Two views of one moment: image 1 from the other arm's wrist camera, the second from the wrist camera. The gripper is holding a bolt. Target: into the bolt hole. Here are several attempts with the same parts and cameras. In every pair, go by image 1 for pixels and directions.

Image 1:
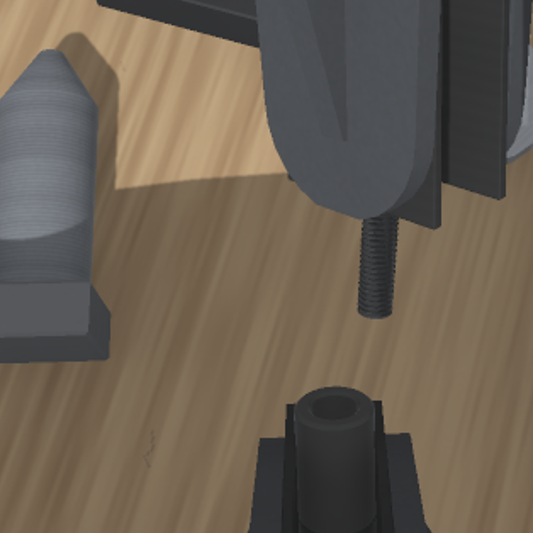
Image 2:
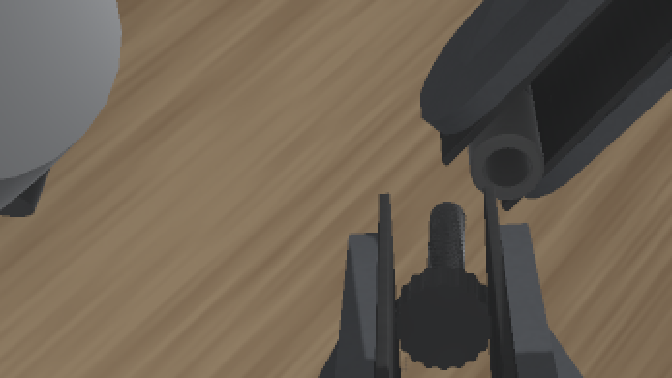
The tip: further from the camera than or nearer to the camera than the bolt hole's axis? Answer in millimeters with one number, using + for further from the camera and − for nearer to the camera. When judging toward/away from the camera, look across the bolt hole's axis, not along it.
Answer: 6
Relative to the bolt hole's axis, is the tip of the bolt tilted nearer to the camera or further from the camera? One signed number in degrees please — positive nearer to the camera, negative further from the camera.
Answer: 0
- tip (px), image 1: [374, 311]
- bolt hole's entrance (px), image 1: [334, 405]
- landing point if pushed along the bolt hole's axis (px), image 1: [375, 377]

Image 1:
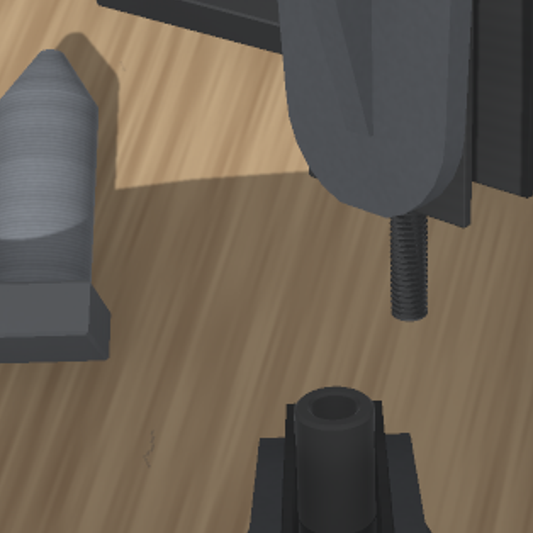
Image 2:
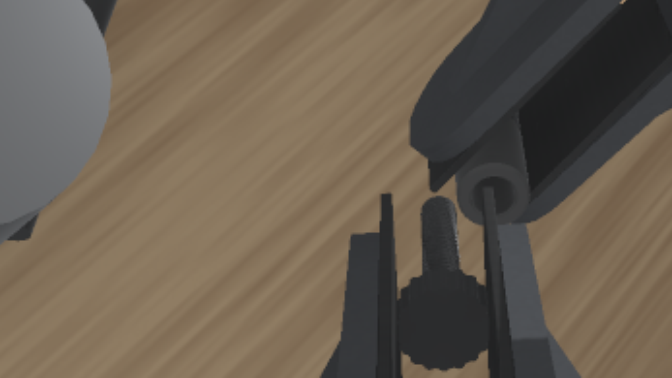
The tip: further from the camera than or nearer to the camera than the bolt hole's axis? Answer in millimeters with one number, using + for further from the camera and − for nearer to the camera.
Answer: 1
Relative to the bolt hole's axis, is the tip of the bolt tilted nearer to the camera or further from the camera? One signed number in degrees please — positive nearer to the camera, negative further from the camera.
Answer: 0
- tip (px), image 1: [409, 313]
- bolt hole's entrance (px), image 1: [334, 405]
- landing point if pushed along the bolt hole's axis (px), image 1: [409, 397]
